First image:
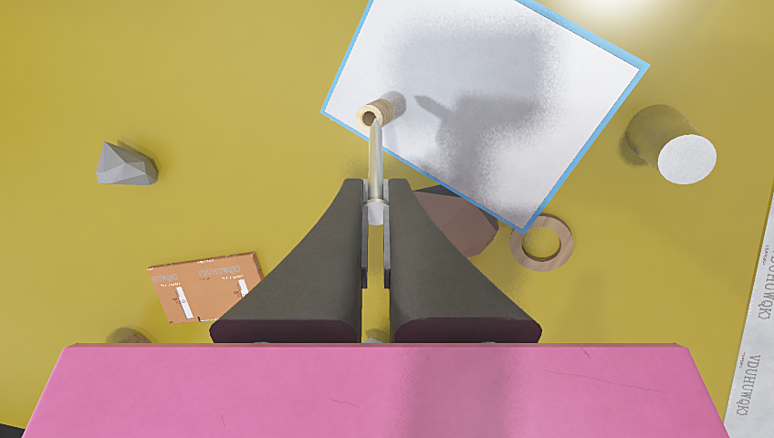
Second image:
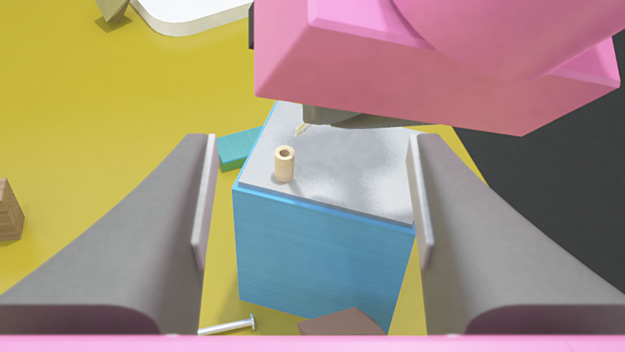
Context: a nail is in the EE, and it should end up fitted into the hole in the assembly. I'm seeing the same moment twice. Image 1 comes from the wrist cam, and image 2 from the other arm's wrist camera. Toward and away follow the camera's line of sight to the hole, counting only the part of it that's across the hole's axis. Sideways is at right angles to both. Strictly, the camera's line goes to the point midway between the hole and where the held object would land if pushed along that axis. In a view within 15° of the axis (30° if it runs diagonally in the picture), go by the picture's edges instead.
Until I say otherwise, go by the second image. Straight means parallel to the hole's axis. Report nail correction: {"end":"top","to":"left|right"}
{"end":"top","to":"left"}

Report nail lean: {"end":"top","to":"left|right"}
{"end":"top","to":"right"}

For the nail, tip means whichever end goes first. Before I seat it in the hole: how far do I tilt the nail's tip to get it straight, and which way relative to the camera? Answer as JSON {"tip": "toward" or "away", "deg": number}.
{"tip": "toward", "deg": 24}

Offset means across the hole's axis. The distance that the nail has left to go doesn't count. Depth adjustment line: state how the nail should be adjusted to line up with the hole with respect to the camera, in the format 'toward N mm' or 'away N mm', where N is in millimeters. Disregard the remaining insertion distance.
toward 2.4 mm

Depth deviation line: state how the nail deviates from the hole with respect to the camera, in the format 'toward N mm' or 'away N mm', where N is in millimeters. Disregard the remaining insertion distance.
away 2.4 mm

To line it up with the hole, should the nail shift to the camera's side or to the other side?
the camera's side

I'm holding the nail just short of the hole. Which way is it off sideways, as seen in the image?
Right.
